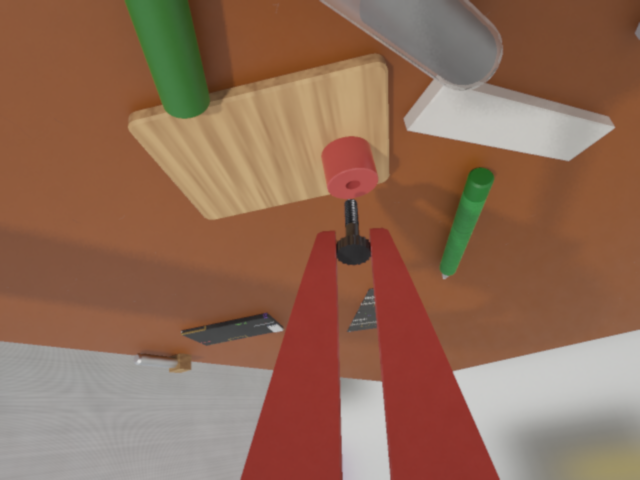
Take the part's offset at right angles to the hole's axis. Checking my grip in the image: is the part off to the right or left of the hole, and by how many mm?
Left, 2.3 mm

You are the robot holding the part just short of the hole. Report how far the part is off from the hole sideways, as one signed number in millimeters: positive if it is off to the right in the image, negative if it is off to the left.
-2.3 mm

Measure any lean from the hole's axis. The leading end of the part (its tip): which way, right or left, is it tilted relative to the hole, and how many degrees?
Right, 6°

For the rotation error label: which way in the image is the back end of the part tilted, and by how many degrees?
Left, 6°

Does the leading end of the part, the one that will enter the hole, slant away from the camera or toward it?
away

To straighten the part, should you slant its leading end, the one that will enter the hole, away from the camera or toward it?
toward
